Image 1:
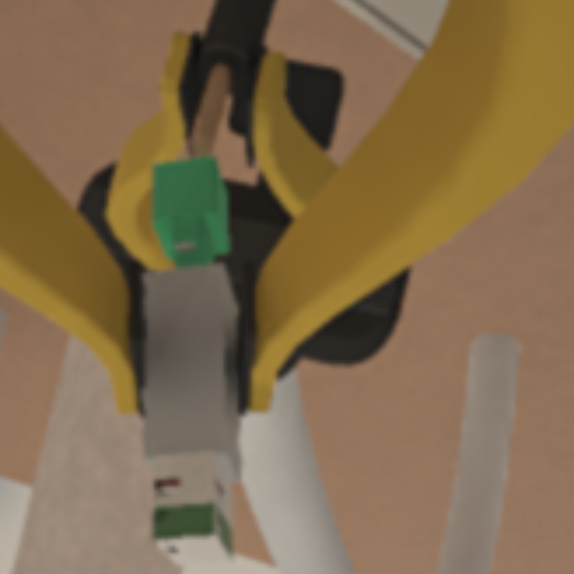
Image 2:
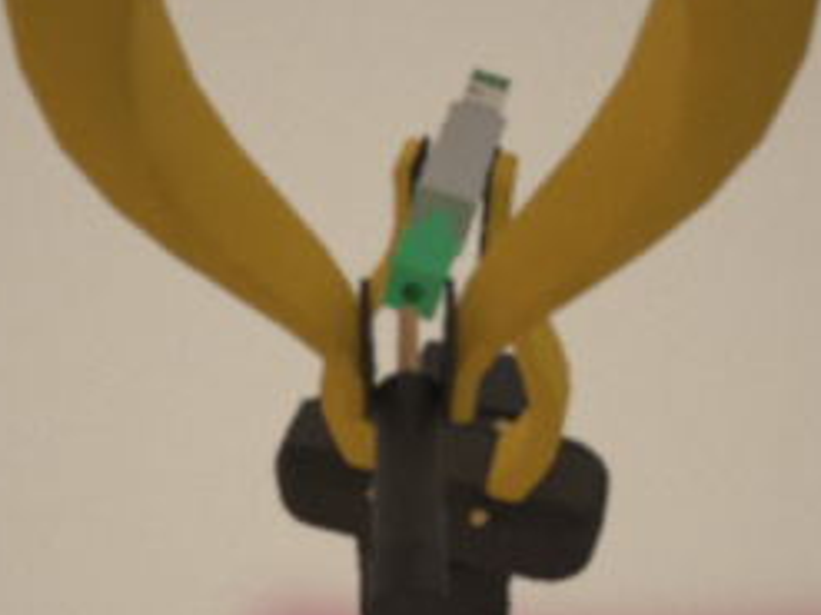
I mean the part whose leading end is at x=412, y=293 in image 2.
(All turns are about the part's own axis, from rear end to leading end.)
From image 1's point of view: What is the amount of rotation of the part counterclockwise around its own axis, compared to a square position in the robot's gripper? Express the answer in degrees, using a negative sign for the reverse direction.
+11
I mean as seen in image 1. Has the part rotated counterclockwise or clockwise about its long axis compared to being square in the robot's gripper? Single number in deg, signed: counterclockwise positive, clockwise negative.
+11
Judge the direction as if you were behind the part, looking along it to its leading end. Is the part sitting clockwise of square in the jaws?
no
